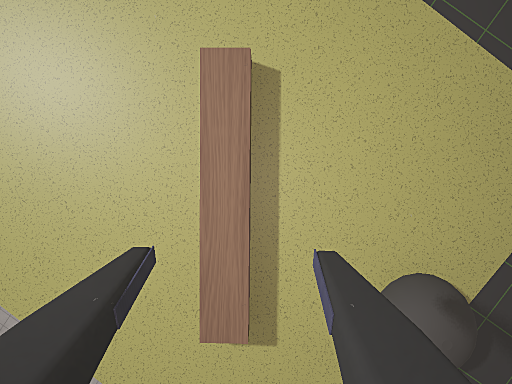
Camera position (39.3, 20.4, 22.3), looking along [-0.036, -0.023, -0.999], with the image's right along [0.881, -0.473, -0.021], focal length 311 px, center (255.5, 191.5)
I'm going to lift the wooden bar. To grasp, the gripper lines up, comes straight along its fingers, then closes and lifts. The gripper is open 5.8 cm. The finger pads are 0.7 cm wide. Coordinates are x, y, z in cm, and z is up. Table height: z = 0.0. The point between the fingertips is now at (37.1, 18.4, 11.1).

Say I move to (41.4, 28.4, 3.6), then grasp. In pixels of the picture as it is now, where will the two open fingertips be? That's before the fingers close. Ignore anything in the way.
(180, 44) and (278, 44)

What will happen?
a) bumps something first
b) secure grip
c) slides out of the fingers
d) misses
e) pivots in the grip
d

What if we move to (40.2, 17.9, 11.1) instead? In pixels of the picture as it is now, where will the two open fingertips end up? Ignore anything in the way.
(236, 226) and (397, 229)

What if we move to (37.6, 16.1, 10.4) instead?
(200, 295) and (349, 298)

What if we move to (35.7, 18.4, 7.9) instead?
(151, 252) and (274, 255)

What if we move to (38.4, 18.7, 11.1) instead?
(181, 232) and (340, 235)
